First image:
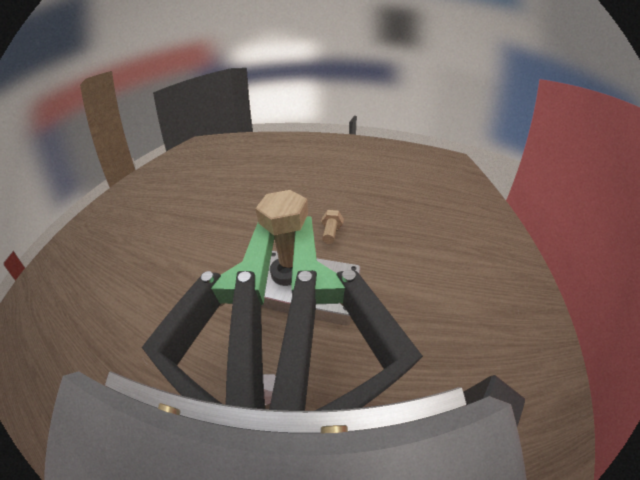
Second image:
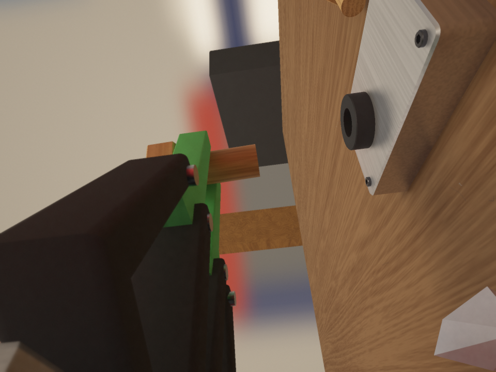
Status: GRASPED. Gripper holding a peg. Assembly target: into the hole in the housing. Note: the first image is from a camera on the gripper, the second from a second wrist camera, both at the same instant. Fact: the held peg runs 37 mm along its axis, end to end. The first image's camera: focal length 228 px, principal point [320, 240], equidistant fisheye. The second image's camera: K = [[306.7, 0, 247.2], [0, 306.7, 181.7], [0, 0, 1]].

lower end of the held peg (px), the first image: [289, 259]
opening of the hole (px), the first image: [285, 267]
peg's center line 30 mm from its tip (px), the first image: [283, 215]
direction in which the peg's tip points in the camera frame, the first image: [0.01, 0.73, 0.68]
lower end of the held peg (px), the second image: [257, 160]
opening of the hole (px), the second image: [347, 122]
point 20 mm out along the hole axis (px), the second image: [302, 128]
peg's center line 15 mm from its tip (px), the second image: [216, 166]
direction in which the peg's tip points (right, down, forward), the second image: [0.99, -0.15, -0.03]
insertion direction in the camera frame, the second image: [0.99, -0.12, -0.06]
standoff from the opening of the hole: 41.4 mm
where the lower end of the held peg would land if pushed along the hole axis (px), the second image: [375, 145]
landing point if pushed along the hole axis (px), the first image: [295, 302]

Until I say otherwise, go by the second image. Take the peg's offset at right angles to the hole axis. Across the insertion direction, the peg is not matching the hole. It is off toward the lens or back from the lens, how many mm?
Toward the lens, 32.5 mm.

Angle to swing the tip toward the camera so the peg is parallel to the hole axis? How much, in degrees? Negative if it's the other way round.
2

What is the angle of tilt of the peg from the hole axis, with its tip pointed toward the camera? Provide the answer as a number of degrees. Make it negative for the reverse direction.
-2

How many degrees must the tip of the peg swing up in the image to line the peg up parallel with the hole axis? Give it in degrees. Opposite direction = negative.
-1

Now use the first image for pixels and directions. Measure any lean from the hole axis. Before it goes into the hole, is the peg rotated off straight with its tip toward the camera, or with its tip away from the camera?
It's rotated with its tip away from the camera.

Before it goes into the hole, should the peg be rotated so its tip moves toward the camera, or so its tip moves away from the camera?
It should be rotated so its tip moves toward the camera.
